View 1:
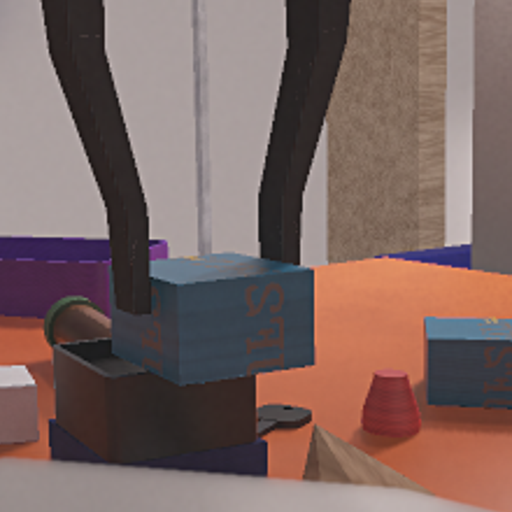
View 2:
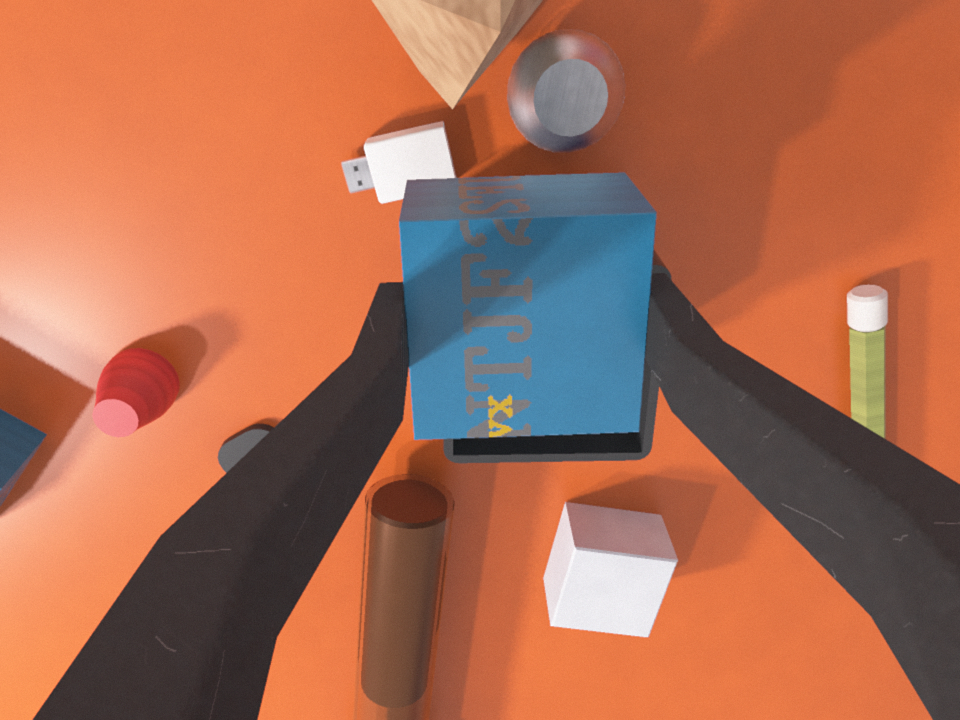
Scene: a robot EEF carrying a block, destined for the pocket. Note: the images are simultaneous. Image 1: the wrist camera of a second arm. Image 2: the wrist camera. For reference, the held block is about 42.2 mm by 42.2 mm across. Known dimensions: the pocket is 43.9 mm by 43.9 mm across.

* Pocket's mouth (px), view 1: (149, 351)
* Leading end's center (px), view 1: (208, 359)
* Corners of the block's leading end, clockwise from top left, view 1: (111, 353), (233, 337), (314, 365), (180, 386)
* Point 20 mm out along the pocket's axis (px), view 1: (147, 287)
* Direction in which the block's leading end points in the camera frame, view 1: [0.05, 0.99, 0.14]
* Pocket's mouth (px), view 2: (551, 370)
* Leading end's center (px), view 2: (516, 278)
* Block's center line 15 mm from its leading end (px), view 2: (521, 306)
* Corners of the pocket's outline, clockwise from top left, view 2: (450, 277), (662, 274), (642, 452), (453, 455)
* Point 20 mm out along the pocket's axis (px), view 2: (563, 417)
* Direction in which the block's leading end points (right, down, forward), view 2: [-0.03, -0.46, 0.89]
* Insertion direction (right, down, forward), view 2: [-0.03, -0.46, 0.89]
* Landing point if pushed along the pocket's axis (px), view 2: (515, 276)
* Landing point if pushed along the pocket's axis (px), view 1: (209, 363)
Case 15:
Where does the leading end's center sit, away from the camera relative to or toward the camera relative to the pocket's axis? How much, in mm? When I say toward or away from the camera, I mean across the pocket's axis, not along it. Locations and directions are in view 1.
Toward, 15.7 mm
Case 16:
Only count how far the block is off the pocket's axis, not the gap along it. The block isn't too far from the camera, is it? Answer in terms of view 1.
No, it isn't.
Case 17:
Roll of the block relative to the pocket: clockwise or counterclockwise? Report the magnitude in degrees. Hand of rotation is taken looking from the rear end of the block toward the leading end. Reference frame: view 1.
Counterclockwise, 1°
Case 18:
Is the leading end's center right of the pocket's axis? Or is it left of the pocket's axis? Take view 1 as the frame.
Right
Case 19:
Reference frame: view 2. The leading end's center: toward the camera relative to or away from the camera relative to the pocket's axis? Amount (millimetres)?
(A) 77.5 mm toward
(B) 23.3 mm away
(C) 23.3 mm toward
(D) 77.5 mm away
C
